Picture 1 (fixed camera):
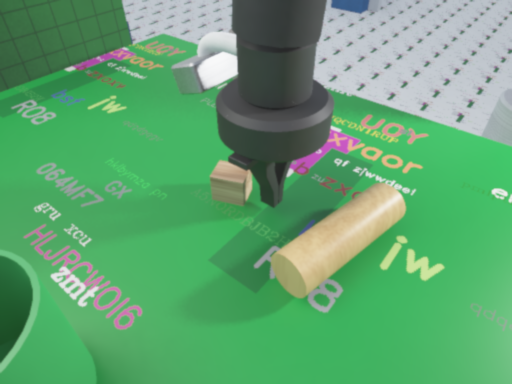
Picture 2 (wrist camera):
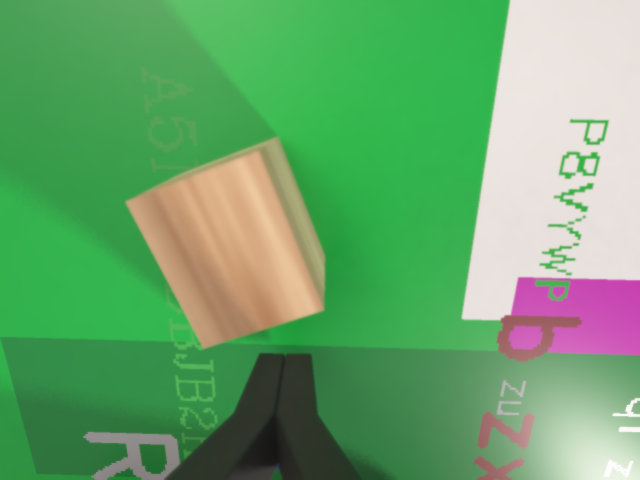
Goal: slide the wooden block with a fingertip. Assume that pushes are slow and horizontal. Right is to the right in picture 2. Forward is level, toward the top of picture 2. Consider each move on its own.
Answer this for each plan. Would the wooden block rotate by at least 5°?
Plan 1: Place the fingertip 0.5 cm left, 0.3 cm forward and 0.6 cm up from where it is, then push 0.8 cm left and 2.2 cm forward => Yes.
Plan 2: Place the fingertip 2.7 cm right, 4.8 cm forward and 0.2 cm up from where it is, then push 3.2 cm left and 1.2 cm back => Yes.
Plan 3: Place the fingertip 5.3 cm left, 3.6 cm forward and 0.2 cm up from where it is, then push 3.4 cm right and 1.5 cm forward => Yes.
